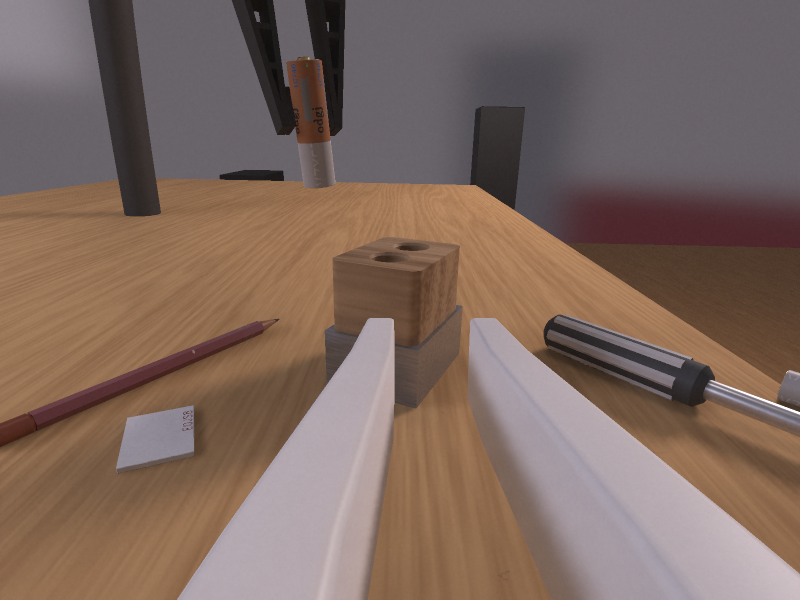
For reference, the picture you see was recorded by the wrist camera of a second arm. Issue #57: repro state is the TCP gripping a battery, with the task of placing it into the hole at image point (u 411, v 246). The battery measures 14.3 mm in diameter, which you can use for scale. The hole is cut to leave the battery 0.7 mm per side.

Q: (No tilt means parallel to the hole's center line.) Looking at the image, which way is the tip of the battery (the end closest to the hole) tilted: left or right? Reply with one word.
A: right
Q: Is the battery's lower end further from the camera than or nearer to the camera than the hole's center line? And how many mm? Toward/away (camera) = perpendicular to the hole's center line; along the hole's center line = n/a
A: 0.5 mm nearer
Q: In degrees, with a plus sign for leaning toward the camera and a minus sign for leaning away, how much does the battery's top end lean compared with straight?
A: +5°
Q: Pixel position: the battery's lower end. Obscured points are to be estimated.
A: [319, 185]
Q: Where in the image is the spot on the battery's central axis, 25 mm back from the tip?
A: [312, 126]
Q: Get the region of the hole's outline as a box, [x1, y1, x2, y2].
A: [395, 242, 427, 250]
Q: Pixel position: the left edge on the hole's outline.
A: [395, 246]
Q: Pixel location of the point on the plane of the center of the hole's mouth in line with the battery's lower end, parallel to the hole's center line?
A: [322, 246]
